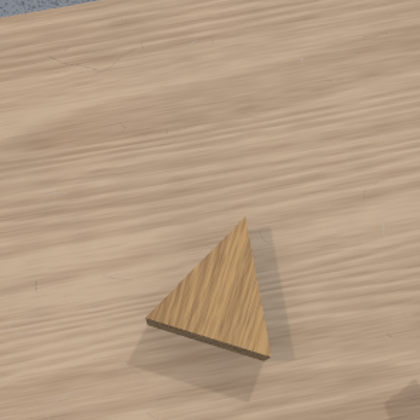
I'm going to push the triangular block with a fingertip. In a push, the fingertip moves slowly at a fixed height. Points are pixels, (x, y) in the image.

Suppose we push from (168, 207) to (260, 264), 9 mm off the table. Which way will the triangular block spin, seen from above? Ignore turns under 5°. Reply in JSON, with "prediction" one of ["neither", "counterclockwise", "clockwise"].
{"prediction": "clockwise"}
